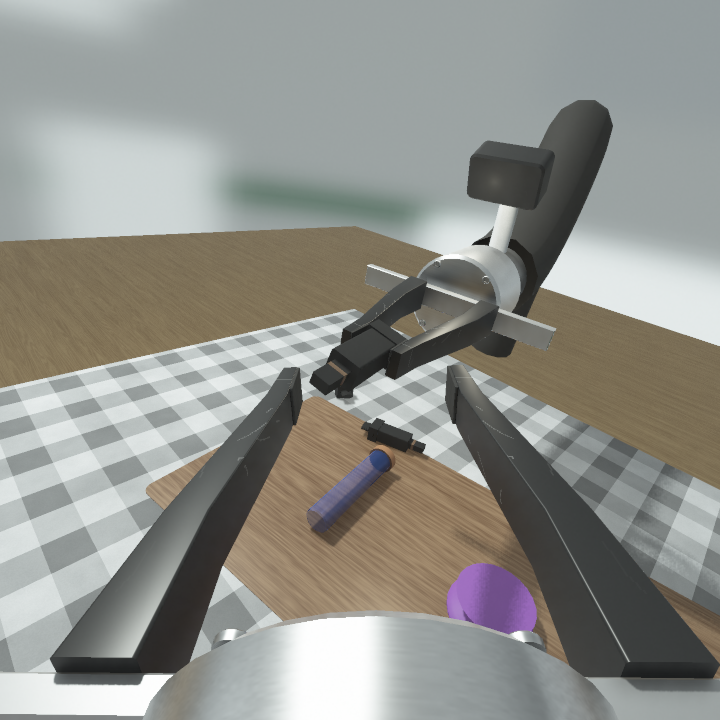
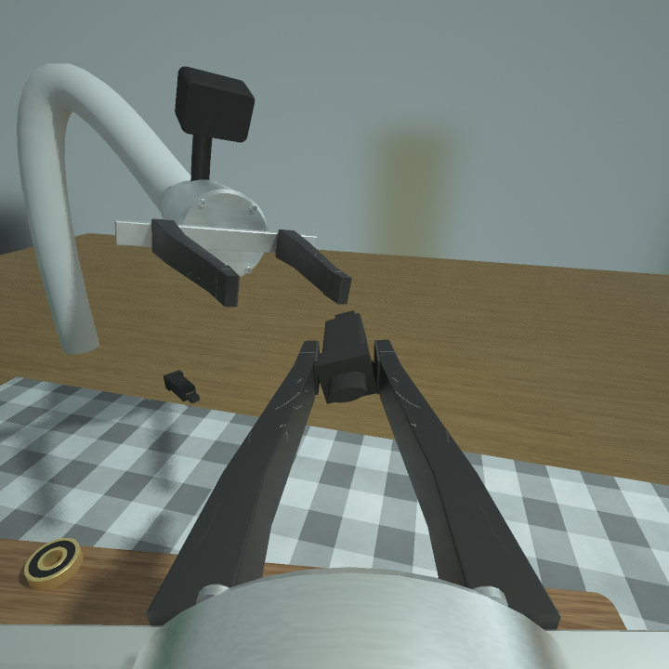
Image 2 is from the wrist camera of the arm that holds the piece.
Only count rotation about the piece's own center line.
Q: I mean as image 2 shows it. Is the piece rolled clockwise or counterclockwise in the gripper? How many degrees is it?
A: counterclockwise, 13.8°

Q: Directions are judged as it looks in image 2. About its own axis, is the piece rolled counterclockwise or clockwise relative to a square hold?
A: counterclockwise
